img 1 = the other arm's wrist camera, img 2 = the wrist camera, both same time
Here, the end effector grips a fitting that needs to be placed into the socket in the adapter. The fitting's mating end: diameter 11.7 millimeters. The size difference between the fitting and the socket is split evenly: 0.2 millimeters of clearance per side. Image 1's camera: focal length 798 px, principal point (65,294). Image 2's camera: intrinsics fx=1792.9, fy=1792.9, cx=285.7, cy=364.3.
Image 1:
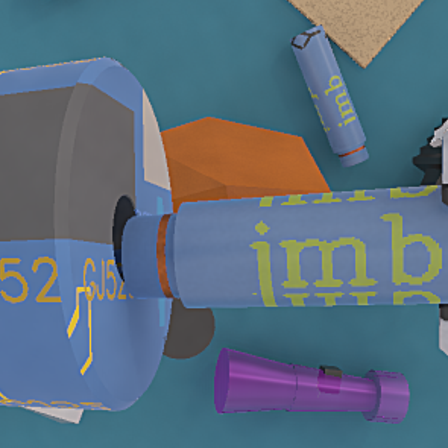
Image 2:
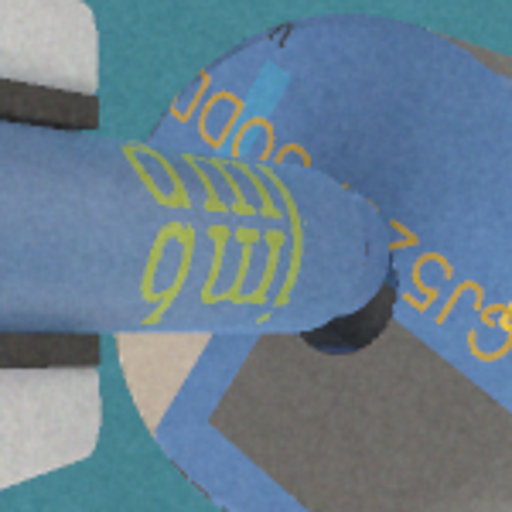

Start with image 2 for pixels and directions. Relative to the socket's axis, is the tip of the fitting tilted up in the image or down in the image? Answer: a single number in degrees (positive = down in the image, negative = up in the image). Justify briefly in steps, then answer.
Tip at (336,252)
30 mm back along its center line: (144,238)
If it were straight, that would be at (150,238)
The difference has a component of 0.2 px down in the image
At about 12.96 px/mm, that's 0.2 / 12.96 = 0.0 mm
Its back end leans asin(0.0 / 30) = 0° that way
Answer: 0
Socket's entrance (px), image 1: (127,239)
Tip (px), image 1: (133,257)
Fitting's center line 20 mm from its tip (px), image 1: (278,251)
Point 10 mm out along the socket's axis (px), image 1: (197,236)
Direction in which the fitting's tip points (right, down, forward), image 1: [-0.93, 0.02, 0.37]
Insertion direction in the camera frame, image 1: [-0.92, 0.01, 0.39]
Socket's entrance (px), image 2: (337,287)
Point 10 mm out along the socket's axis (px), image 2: (282,284)
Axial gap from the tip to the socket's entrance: 0.2 mm
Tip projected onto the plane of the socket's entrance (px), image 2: (337,252)
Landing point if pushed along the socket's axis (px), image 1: (131,257)
